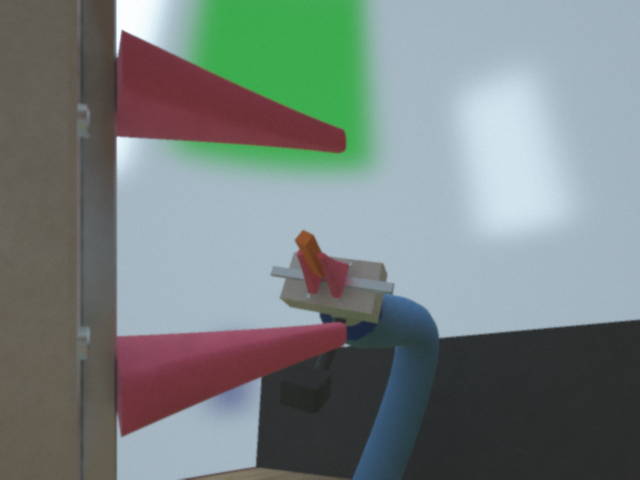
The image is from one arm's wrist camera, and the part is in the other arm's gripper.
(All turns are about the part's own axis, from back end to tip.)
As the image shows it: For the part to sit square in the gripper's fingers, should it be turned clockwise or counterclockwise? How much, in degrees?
counterclockwise, 19.6 degrees
